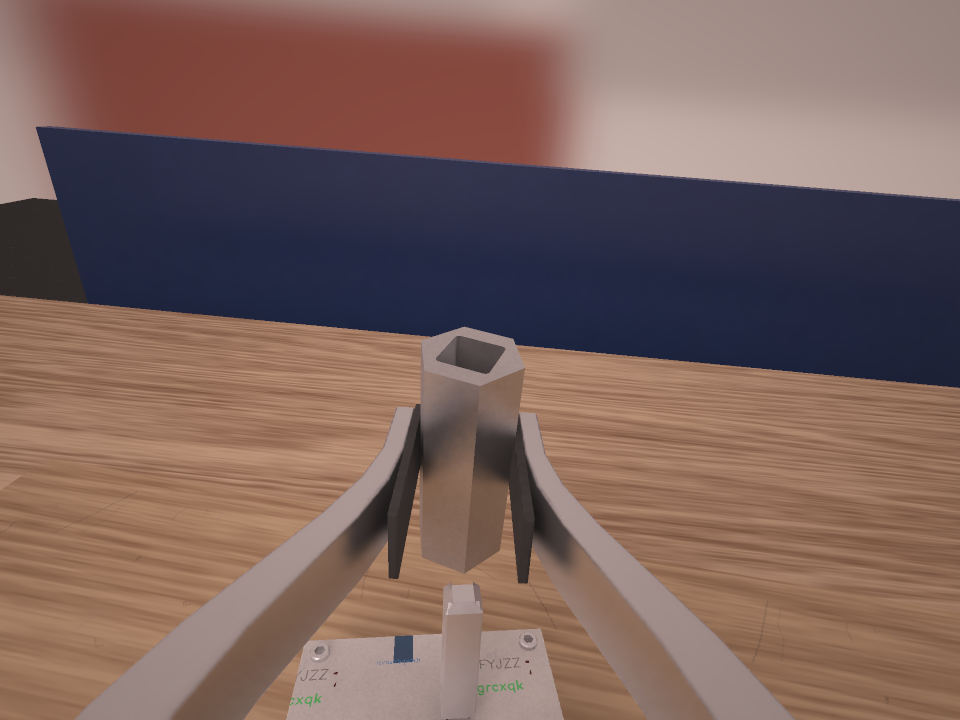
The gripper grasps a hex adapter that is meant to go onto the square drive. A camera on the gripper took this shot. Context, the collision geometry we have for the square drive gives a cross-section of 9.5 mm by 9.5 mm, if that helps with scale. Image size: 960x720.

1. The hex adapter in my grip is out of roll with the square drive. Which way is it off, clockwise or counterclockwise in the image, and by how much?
Clockwise, by 26°.

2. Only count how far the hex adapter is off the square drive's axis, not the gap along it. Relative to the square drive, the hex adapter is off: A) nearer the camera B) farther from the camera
A

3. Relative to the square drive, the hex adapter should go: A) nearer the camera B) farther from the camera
B

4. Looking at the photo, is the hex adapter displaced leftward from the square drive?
Yes

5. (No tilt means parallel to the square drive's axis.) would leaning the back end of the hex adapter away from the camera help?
yes

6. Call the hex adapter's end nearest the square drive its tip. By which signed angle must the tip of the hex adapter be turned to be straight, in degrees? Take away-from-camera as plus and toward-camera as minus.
-11°
